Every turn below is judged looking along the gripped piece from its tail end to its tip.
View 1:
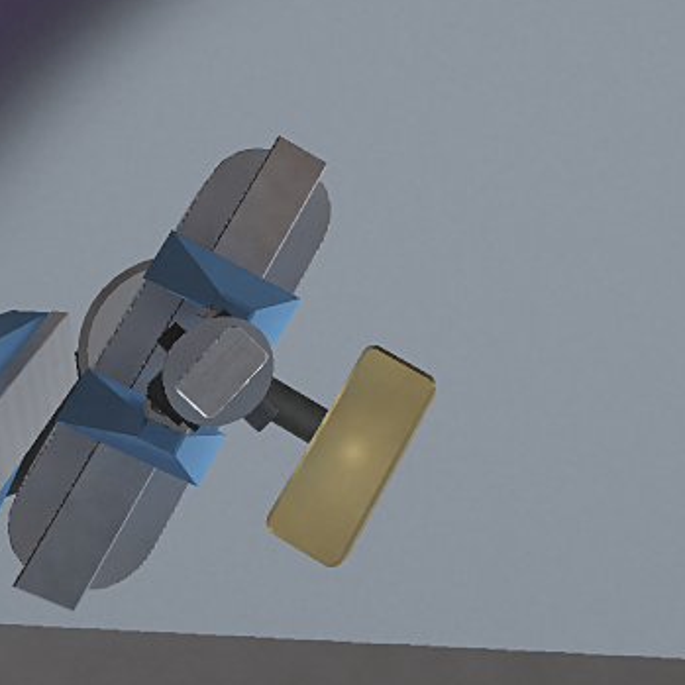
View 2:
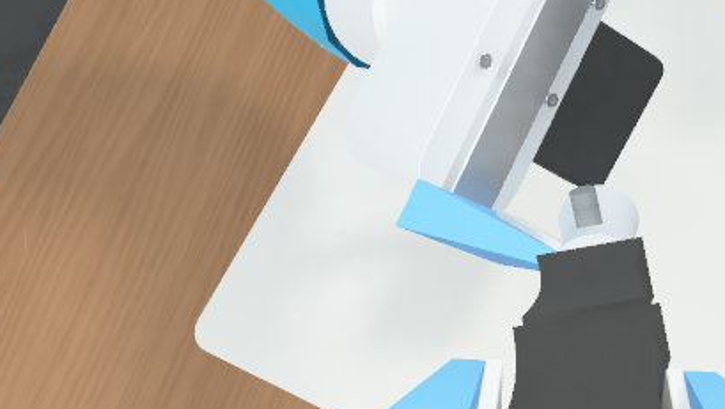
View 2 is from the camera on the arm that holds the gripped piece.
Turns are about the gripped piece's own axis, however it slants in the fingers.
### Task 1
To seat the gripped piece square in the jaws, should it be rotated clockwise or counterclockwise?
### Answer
Clockwise
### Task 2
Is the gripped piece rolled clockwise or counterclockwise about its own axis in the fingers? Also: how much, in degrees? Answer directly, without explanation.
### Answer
15° counterclockwise
